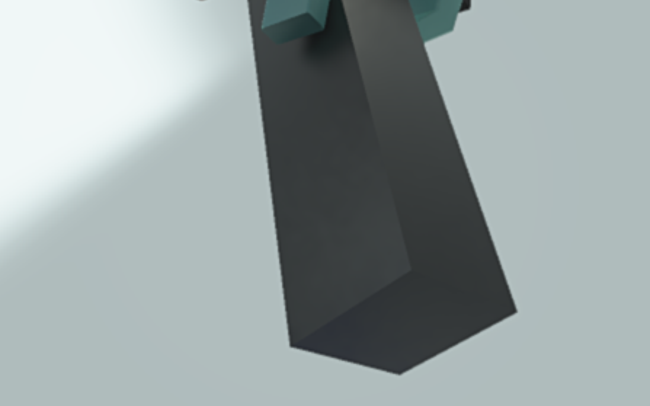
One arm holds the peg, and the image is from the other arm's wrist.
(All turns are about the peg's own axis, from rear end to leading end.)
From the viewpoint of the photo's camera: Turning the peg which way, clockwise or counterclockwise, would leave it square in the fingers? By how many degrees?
12 deg clockwise
